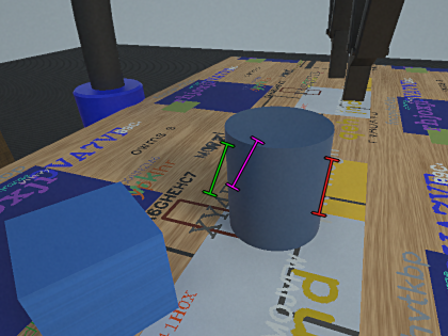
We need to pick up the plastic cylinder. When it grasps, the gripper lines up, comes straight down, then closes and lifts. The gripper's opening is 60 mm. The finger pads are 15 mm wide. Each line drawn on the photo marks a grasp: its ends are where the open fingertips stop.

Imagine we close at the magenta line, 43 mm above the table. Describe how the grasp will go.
It's held firmly, and lifts cleanly.
